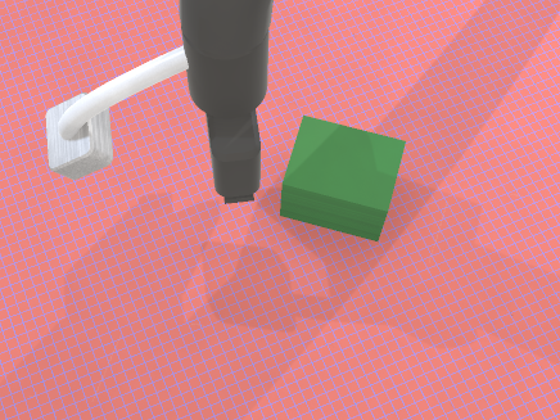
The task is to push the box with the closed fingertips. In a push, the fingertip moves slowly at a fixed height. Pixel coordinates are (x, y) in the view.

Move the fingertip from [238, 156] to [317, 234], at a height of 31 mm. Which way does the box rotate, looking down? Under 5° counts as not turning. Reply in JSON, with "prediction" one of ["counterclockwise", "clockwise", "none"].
{"prediction": "counterclockwise"}
